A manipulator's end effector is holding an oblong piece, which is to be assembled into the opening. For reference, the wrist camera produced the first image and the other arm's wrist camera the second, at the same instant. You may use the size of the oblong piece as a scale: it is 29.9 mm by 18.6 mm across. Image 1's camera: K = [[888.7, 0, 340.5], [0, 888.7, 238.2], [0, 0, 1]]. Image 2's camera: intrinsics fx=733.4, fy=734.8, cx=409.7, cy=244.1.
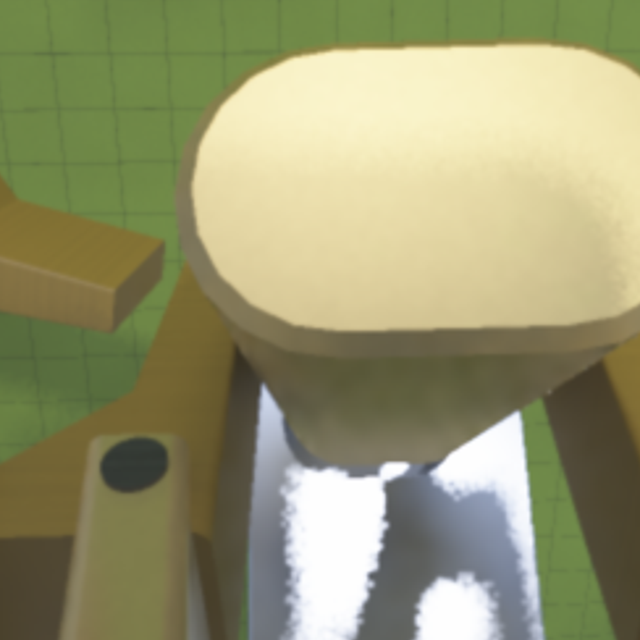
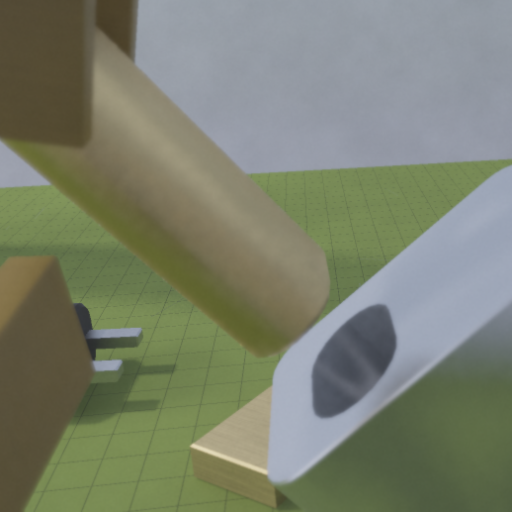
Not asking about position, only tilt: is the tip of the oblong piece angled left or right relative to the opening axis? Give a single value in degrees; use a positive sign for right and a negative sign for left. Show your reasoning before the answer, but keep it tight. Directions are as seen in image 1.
Tip at (383, 404)
50 mm back along its center line: (400, 345)
If it were straight, that would be at (437, 342)
The difference has a component of 36.8 px left
At about 9.47 px/mm, that's 36.8 / 9.47 = 3.9 mm
Its rear end leans asin(3.9 / 50) = 4° that way, so its tip points right
Answer: 4
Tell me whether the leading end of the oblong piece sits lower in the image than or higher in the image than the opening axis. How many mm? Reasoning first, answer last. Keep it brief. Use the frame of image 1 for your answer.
Tip at (383, 404), opening at (373, 418)
Gap along the axis ≈ 15.6 mm
Pushed straight in, it lands at (373, 416)
Its miss has a component of 2.0 px up in the image
Scale that way ≈ 5.79 px/mm
Offset = 2.0 / 5.79 = 0.3 mm
Answer: 0.3 mm higher
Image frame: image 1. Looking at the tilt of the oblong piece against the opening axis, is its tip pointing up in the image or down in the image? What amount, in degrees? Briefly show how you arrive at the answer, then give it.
Tip at (383, 404)
50 mm back along its center line: (400, 345)
If it were straight, that would be at (437, 342)
The difference has a component of 3.2 px down in the image
At about 9.43 px/mm, that's 3.2 / 9.43 = 0.3 mm
Its rear end leans asin(0.3 / 50) = 0° that way
Answer: 0°
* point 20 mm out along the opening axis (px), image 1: (386, 403)
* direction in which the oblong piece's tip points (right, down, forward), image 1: [0.01, 0.30, 0.95]
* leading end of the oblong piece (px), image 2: (293, 303)
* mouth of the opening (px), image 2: (352, 357)
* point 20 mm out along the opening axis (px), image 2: (278, 285)
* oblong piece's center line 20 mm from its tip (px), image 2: (212, 229)
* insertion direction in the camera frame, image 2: [0.64, 0.69, 0.34]
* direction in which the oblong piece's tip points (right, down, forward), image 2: [0.62, 0.66, 0.42]
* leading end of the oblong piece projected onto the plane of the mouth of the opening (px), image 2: (350, 358)
